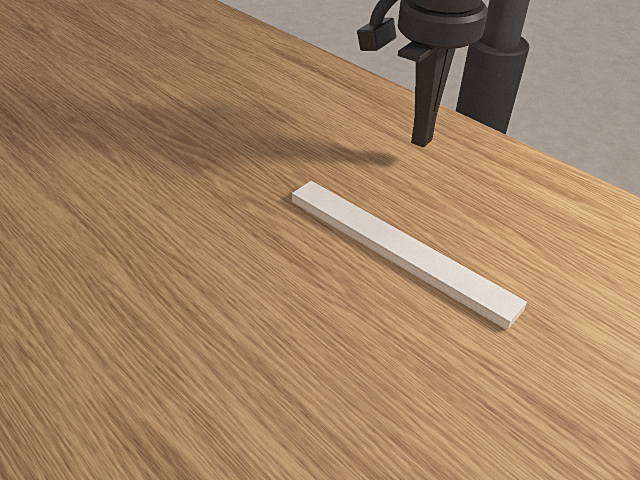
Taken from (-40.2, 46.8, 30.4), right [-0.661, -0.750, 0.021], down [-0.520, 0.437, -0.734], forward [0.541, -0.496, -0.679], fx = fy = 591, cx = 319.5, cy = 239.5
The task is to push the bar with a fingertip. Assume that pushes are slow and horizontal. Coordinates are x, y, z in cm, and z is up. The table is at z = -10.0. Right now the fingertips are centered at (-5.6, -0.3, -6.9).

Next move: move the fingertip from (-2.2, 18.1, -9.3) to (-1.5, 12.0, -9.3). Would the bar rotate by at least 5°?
Yes.
